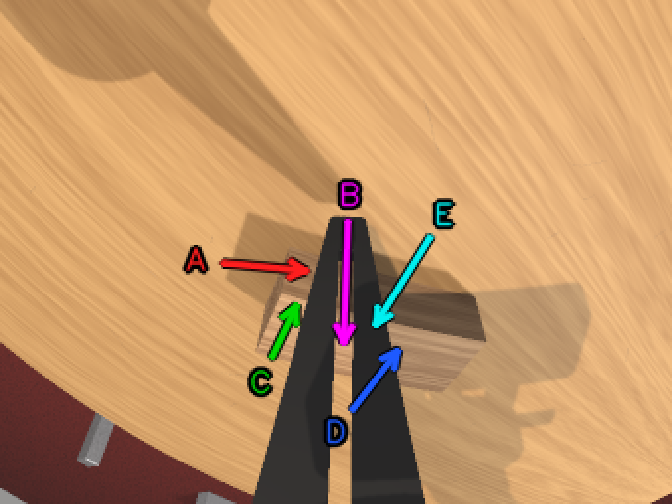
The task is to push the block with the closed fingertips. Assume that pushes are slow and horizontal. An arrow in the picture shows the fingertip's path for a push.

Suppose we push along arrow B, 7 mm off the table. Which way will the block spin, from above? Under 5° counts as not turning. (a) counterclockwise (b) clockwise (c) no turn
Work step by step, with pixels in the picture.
The push goes from (347, 221) to (343, 341).
In the picture, it goes mostly down.
The center of mass is at (370, 327). Projected to the push's height, it's at (369, 317).
The push's line passes left of the center of mass.
Pushing down, left of the center of mass, turns it counterclockwise.
Answer: a
